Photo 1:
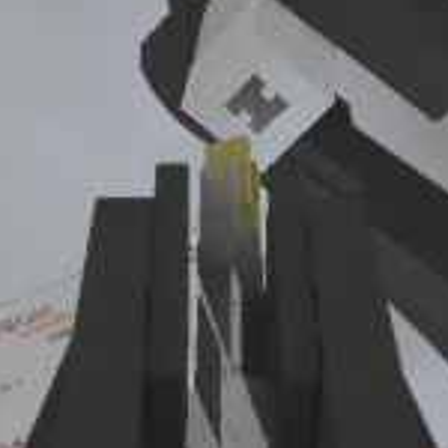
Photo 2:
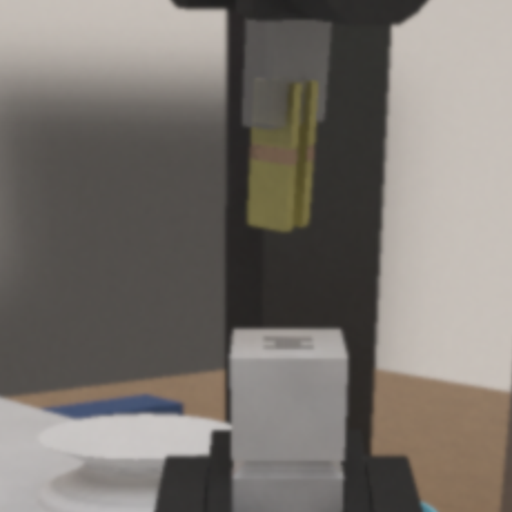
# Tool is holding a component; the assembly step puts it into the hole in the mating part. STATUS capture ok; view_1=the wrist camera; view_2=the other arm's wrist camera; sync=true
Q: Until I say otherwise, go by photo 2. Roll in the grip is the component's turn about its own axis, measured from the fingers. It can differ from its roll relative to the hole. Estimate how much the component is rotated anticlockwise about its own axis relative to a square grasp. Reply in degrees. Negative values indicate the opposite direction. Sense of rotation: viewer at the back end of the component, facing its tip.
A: 18

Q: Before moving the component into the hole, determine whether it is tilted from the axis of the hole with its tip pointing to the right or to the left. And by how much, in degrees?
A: 3° left

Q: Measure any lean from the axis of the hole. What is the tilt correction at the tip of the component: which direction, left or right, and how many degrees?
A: Right, 3°

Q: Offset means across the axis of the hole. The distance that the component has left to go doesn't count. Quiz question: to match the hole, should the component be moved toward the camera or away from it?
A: Toward it

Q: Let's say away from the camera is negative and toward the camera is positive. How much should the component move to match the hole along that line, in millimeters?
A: +0.9 mm

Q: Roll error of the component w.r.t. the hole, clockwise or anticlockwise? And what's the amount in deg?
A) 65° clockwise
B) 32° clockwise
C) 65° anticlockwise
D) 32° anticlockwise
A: B

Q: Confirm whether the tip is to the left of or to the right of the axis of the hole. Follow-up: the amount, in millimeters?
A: 0.9 mm left

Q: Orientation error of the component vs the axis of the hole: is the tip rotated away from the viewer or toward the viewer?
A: away

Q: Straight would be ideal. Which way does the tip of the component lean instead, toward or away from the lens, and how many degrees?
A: Away from the lens, 3°
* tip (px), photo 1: [232, 157]
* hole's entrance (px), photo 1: [256, 105]
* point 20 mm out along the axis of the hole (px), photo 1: [237, 226]
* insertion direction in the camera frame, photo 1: [0.12, -0.61, 0.79]
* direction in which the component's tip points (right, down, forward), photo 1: [0.03, -0.61, 0.79]
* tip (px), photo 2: [278, 224]
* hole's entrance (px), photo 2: [288, 343]
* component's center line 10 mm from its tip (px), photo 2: [286, 89]
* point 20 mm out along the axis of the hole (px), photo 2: [290, 79]
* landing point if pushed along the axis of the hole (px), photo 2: [277, 340]
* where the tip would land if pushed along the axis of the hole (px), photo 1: [241, 105]
